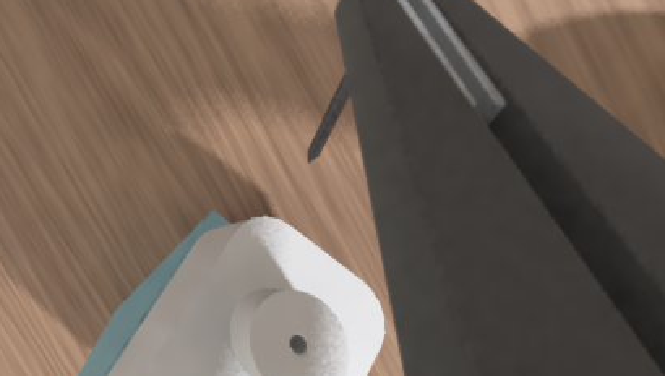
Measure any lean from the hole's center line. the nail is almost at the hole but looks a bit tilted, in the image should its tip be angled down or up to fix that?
its tip should be angled up.
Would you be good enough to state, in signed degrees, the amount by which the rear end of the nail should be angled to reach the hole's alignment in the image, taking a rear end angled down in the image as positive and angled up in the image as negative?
+23°
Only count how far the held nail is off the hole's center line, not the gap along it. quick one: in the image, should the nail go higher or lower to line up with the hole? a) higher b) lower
b
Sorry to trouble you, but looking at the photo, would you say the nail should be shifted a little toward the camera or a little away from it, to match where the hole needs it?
toward
